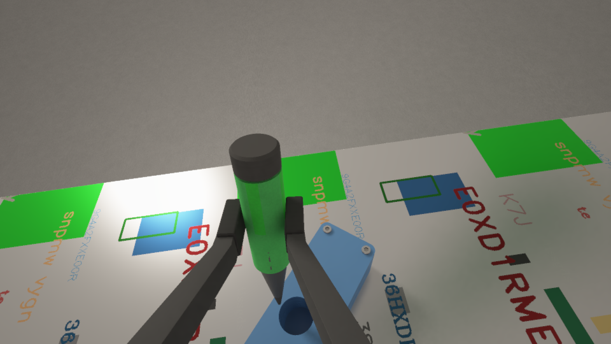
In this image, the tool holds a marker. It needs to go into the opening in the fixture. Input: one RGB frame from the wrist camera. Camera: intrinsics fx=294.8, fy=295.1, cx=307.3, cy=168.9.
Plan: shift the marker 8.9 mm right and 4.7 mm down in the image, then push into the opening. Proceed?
Not yet. Tilt the marker's top 2.5 degrees left and 16.0 degrees down in the image, pivoting on its bottom. Then make that move, and slide it straight in.
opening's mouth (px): (296, 315)
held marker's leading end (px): (279, 303)
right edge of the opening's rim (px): (313, 314)
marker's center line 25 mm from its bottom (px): (275, 277)
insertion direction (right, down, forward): [0.08, 0.61, 0.79]
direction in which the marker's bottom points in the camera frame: [0.03, 0.81, 0.59]
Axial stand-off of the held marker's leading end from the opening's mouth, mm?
Can't tell exactly from nearly end-on: about 0 to 13 mm. A side view would settle it.
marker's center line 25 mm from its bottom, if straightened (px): (271, 290)
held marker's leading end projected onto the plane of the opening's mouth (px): (281, 306)
